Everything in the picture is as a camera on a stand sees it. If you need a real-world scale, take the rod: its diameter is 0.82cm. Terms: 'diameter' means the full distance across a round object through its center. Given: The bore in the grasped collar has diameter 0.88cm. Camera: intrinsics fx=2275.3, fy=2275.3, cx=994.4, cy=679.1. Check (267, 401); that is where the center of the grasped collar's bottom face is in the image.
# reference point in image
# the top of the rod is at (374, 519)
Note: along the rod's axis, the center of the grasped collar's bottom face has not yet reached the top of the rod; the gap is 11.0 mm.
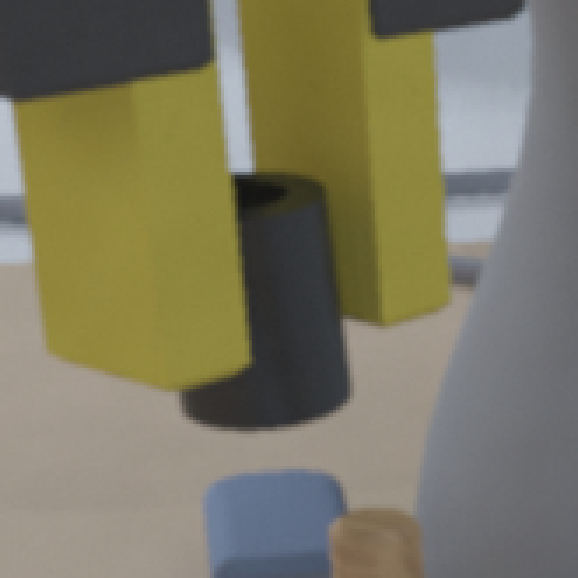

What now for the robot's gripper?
Swing the grasped collar's upper end 3° to the right and 3° away from the viewer, pivoting on its bottom. Move the grasped collar 0.84 cm to the right and 0.26 cm toward the viewer. Then slide it straight on.
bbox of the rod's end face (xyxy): [338, 507, 410, 532]
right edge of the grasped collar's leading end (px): (353, 393)
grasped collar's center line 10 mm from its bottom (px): (251, 295)
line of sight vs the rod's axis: 69°
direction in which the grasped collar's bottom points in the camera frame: [-0.01, 0.88, 0.48]
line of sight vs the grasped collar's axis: 69°
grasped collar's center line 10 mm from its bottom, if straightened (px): (256, 293)
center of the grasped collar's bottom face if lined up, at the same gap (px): (365, 405)
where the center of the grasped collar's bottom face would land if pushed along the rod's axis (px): (279, 515)
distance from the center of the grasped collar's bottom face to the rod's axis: 0.88 cm
